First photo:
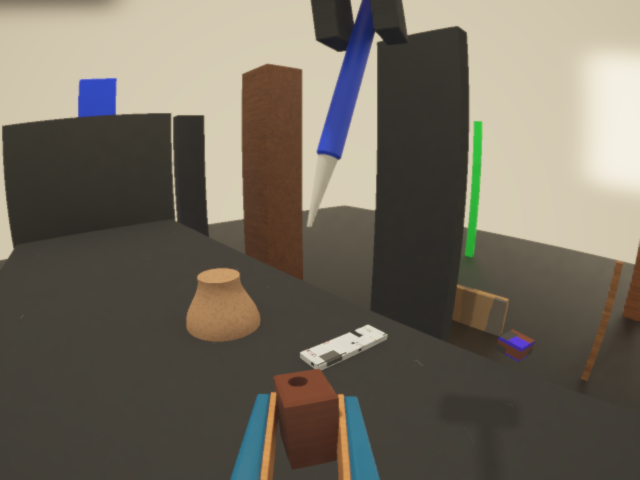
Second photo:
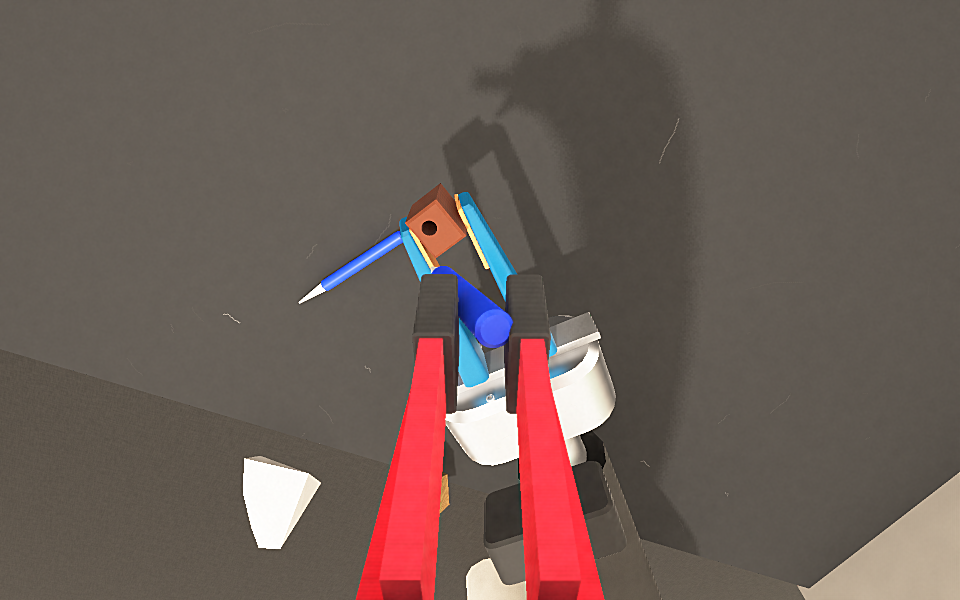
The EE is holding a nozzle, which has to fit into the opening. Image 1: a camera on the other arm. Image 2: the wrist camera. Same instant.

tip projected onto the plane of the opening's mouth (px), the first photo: x=316, y=380
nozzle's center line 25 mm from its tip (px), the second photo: x=443, y=279
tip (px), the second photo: x=432, y=268
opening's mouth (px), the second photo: x=429, y=228
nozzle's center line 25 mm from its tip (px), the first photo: x=329, y=153
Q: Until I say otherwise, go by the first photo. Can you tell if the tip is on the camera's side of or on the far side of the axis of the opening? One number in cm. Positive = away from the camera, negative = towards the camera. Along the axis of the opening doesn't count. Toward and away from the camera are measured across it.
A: 0.03
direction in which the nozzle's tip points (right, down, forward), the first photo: [-0.26, 0.97, -0.02]
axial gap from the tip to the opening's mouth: 5.50 cm
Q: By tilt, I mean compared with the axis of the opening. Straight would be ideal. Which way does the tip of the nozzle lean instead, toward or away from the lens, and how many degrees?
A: Toward the lens, 7°
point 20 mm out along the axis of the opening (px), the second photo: x=425, y=243
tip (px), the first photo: x=309, y=226
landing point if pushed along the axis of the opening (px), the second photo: x=442, y=221
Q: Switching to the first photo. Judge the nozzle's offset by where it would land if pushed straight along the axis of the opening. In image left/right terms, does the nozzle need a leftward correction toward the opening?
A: Yes
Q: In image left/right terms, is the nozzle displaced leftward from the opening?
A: No
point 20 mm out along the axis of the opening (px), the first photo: x=294, y=331
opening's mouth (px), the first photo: x=297, y=381
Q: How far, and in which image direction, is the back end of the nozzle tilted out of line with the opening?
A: 18° to the right
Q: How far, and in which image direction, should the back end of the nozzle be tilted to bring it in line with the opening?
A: 18° to the left
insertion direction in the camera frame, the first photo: [0.04, 0.99, 0.13]
